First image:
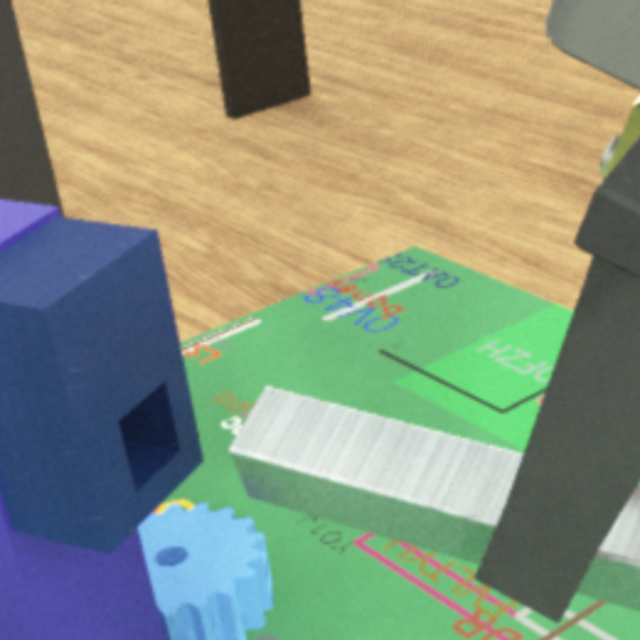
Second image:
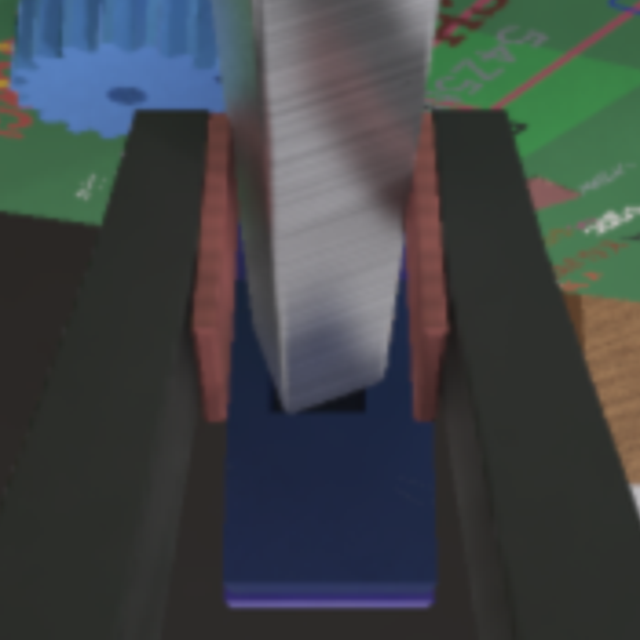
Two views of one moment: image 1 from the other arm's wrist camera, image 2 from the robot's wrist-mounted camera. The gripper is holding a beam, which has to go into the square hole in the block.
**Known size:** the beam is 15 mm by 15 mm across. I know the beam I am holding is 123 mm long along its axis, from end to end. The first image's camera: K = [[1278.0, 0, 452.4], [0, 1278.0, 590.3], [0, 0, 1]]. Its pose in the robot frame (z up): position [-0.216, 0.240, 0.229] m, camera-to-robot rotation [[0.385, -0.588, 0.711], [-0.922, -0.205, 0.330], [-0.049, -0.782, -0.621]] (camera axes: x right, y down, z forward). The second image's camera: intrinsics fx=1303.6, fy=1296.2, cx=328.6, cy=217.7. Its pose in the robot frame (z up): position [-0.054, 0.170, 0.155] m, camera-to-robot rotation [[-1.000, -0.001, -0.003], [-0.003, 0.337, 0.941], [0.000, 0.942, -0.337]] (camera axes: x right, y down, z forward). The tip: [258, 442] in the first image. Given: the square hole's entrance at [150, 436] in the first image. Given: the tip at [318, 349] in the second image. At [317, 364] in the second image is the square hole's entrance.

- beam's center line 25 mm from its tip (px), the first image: [386, 478]
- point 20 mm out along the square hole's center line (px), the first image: [244, 454]
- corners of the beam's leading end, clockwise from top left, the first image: [267, 384], [286, 436], [249, 500], [228, 449]
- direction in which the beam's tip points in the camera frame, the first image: [-0.92, -0.28, 0.28]
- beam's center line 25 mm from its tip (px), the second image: [318, 285]
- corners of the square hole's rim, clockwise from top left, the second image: [270, 318], [364, 318], [365, 412], [269, 412]
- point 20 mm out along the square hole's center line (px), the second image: [316, 333]
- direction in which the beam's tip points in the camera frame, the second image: [-0.01, 0.42, 0.91]
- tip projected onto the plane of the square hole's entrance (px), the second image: [318, 385]
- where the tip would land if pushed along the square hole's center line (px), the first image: [146, 421]
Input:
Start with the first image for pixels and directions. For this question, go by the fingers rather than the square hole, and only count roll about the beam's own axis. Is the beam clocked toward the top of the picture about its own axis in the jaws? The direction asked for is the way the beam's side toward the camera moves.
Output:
no
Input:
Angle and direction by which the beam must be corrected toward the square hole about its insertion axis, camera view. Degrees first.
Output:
20.4° clockwise
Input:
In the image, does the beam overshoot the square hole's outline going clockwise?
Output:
No.
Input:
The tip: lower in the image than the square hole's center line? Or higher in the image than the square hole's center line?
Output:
higher
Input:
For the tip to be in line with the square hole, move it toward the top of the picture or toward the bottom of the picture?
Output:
down
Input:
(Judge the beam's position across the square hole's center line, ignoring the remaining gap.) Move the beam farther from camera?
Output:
Yes
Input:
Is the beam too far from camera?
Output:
No
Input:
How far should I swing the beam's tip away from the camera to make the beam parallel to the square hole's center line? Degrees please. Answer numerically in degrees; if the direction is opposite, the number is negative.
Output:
2.8
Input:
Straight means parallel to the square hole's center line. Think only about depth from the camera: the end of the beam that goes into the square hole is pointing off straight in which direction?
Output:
Toward the camera
